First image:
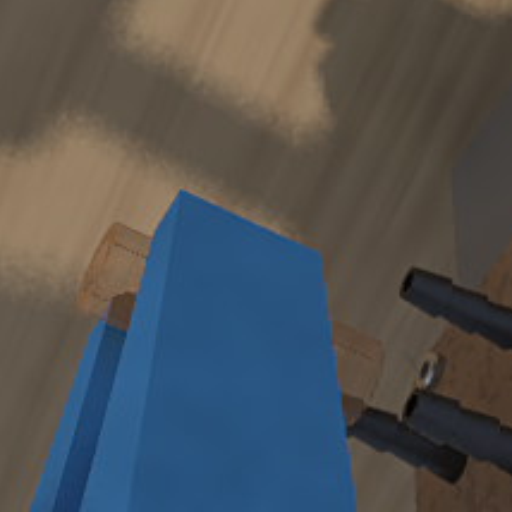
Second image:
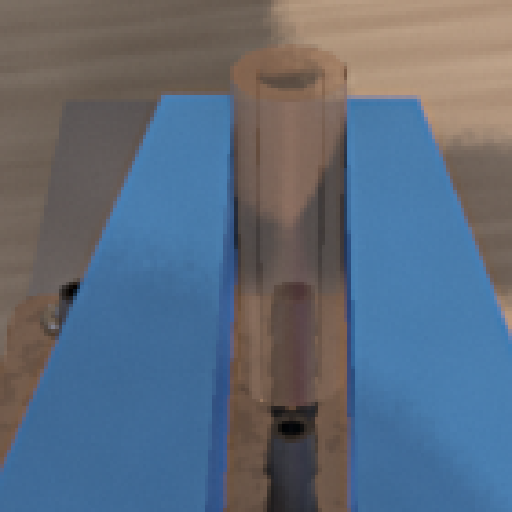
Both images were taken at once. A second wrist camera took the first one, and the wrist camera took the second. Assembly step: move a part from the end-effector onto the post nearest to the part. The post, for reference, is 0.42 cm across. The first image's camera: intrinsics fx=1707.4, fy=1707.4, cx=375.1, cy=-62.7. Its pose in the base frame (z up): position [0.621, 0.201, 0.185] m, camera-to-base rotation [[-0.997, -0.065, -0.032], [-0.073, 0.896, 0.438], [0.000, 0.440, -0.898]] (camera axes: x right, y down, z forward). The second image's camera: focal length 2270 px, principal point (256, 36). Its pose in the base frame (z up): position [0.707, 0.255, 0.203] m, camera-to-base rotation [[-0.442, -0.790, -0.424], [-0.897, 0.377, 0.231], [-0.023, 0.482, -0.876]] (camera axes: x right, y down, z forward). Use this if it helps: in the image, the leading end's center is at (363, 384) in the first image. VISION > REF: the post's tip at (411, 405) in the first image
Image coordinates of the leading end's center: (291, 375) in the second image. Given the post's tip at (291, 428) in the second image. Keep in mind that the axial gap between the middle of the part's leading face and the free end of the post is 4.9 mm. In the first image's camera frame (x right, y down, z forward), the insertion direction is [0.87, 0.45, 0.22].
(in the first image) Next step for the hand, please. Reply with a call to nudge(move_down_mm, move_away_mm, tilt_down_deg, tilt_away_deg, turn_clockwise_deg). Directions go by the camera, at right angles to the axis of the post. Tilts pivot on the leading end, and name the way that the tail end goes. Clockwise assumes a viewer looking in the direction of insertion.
nudge(0.0, 0.0, 0, 0, 0)
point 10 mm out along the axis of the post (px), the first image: (311, 361)
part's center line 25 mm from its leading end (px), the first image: (104, 268)
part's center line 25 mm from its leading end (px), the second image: (289, 82)
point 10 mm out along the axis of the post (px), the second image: (290, 319)
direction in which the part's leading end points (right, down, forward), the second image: [0.01, 0.88, 0.48]
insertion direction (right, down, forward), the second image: [0.01, 0.88, 0.48]
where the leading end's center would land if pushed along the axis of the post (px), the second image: (291, 428)
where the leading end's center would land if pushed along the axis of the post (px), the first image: (411, 405)
